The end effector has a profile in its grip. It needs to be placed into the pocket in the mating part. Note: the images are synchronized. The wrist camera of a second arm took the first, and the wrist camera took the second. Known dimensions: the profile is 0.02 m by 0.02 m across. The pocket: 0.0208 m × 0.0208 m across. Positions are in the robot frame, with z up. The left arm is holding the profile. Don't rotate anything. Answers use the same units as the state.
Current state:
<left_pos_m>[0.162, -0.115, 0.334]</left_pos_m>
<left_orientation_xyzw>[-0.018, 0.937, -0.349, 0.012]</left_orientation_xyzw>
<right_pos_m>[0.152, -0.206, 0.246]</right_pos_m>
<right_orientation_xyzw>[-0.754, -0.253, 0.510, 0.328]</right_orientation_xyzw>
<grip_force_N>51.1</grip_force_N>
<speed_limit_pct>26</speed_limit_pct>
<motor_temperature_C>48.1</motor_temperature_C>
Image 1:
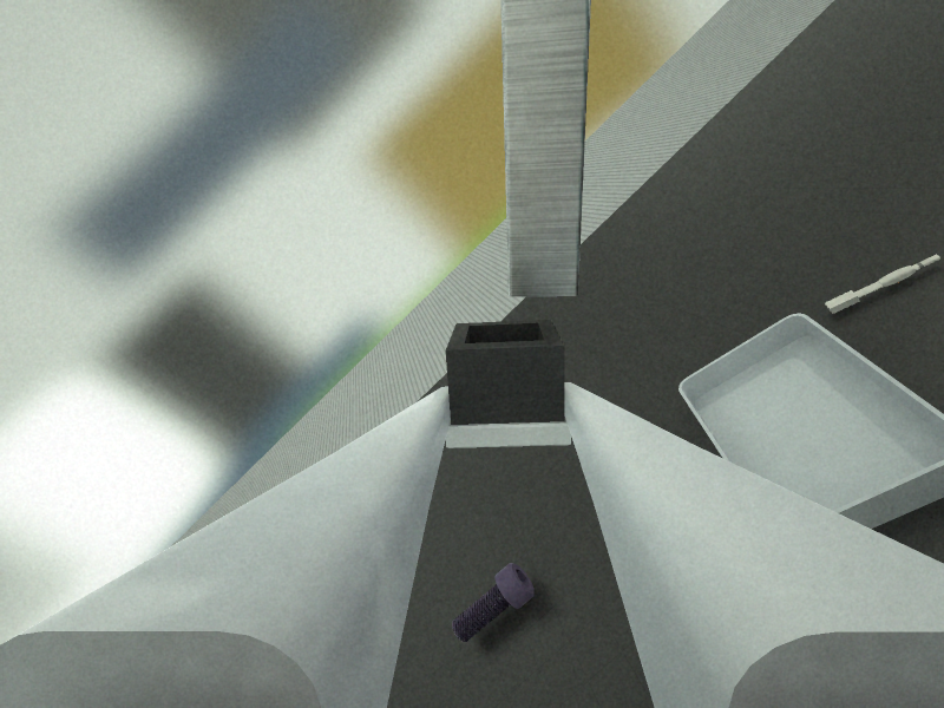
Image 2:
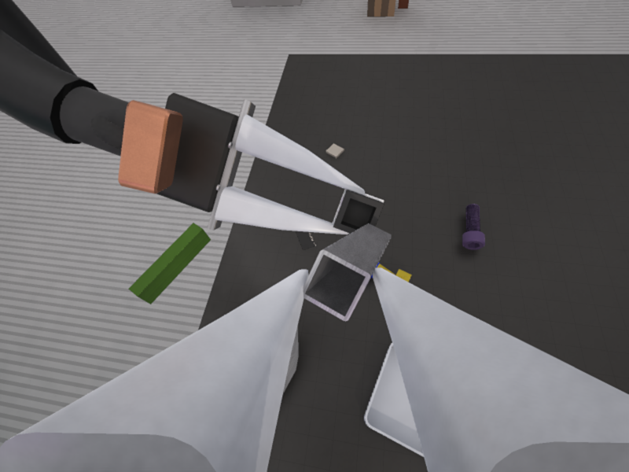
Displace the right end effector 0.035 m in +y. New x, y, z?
[0.152, -0.171, 0.246]
